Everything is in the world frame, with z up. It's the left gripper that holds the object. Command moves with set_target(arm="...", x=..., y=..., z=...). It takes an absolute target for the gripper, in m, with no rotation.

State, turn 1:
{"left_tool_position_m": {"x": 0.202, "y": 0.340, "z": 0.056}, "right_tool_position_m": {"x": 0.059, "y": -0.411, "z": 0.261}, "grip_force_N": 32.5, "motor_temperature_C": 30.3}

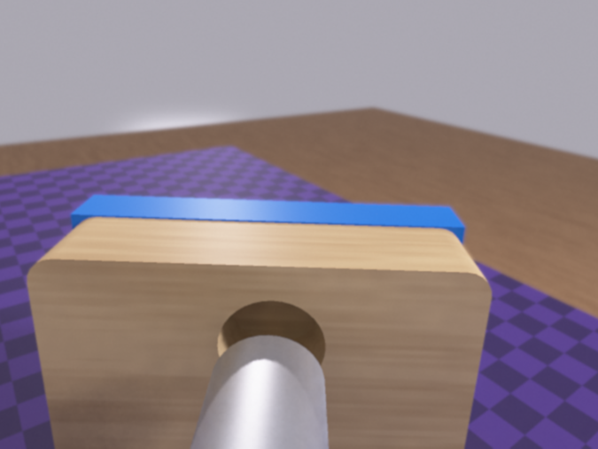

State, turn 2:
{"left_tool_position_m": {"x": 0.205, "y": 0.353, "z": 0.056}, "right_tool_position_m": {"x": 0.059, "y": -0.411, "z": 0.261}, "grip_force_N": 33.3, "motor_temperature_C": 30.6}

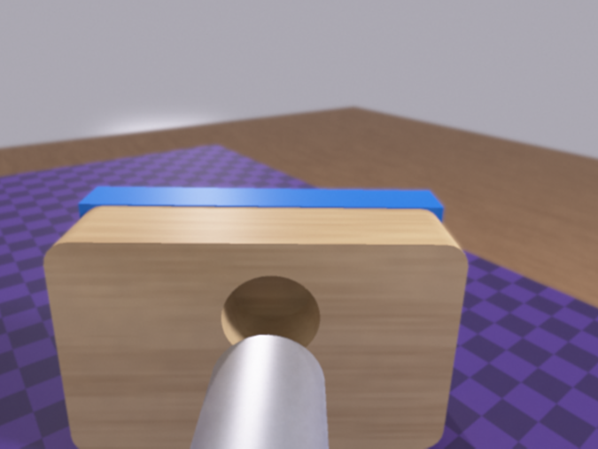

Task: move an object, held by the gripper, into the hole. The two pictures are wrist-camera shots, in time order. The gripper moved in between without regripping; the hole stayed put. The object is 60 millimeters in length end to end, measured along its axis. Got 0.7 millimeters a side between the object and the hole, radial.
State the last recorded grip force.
33.3 N
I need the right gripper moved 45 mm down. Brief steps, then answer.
Now at {"x": 0.059, "y": -0.411, "z": 0.261}
Move by {"x": 0.000, "y": 0.000, "z": -0.045}
x: 0.059 + 0.000 = 0.059
y: -0.411 + 0.000 = -0.411
z: 0.261 - 0.045 = 0.216
Answer: set_target(arm="right", x=0.059, y=-0.411, z=0.216)
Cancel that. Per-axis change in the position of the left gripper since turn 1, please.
{"x": 0.003, "y": 0.013, "z": 0.000}
